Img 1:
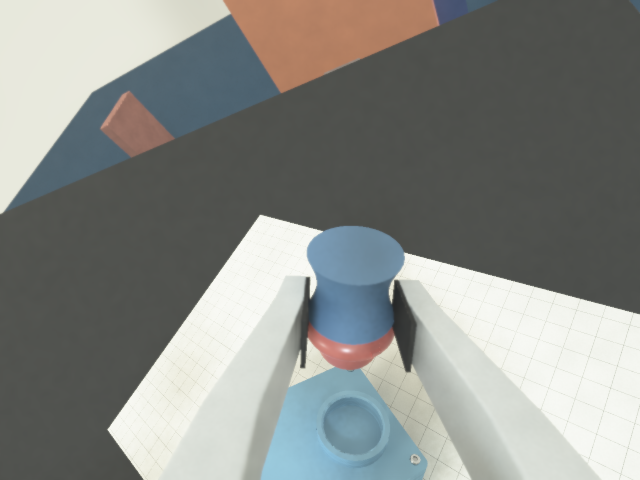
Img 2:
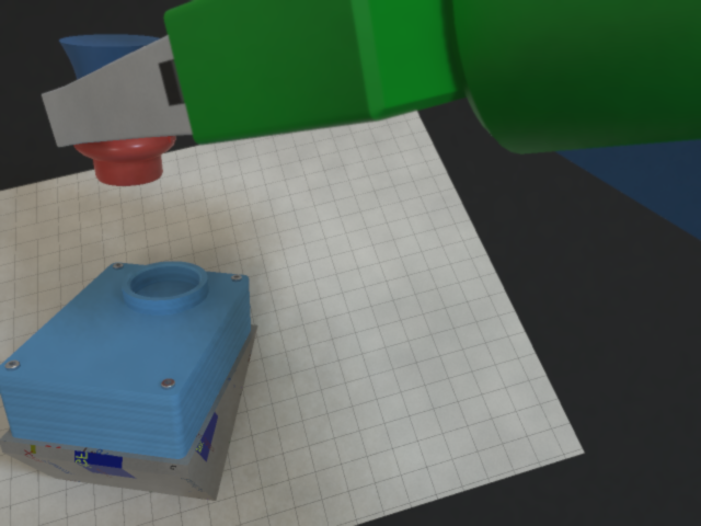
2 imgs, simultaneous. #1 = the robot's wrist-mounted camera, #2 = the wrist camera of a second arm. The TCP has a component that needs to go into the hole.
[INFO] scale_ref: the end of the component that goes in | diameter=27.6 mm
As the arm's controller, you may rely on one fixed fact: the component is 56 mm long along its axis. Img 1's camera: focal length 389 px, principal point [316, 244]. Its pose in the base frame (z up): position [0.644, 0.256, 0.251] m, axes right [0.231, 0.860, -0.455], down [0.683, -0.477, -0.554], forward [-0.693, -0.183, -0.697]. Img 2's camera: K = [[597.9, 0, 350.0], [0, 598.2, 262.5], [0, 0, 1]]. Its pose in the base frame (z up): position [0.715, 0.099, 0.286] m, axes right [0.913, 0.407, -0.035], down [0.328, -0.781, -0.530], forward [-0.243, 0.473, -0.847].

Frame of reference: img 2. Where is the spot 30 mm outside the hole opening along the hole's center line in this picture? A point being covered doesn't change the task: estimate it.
[158, 220]
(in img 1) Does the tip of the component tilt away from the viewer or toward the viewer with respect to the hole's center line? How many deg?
0.0°
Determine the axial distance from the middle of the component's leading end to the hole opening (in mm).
49.9
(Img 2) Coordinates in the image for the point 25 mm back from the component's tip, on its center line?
[122, 118]
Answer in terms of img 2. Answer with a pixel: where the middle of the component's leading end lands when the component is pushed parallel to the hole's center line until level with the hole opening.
[143, 277]
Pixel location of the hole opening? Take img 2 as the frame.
[165, 279]
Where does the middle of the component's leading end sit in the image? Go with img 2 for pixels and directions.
[130, 176]
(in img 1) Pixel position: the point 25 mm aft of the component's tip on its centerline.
[350, 308]
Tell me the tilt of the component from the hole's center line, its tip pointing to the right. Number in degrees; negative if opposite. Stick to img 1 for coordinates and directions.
0.0
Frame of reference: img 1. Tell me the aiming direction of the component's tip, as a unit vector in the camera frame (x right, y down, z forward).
[-0.01, 0.81, 0.58]
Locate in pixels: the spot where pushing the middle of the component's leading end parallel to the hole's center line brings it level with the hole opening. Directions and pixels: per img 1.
[342, 406]
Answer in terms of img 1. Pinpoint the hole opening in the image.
[353, 422]
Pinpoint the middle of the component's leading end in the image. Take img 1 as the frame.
[347, 346]
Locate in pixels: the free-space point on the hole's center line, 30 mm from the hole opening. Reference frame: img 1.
[356, 389]
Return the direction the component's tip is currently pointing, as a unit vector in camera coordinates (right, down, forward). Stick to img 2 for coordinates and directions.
[-0.04, 0.89, 0.45]
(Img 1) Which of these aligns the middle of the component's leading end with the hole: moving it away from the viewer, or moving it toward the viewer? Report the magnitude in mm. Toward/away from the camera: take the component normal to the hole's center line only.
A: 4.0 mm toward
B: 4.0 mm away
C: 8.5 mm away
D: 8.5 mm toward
D
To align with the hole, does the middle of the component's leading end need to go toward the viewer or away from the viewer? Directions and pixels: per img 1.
Toward
